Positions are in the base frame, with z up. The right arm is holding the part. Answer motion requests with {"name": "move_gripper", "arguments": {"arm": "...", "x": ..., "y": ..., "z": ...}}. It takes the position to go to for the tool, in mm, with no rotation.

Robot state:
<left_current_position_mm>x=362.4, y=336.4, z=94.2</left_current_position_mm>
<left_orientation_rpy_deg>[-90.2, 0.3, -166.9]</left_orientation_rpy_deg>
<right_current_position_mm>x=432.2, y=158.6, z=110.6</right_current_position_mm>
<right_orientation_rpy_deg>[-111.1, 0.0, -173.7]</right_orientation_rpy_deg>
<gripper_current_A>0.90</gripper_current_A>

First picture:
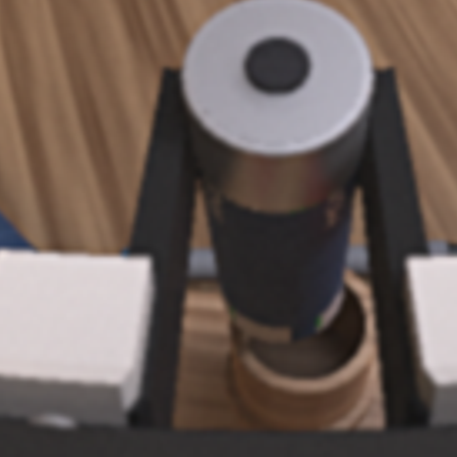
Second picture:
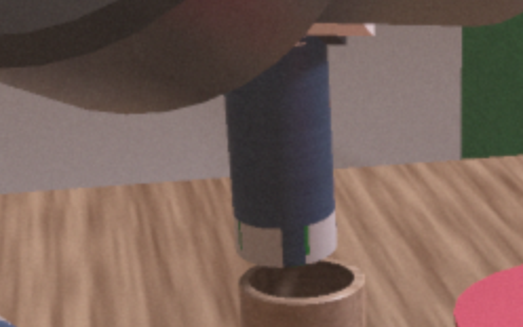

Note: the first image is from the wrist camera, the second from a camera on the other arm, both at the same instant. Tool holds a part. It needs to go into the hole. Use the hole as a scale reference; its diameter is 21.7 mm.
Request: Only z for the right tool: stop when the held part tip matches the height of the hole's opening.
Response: {"name": "move_gripper", "arguments": {"arm": "right", "x": 432.2, "y": 158.6, "z": 106.0}}
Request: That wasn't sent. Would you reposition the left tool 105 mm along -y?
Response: {"name": "move_gripper", "arguments": {"arm": "left", "x": 362.4, "y": 231.4, "z": 94.2}}
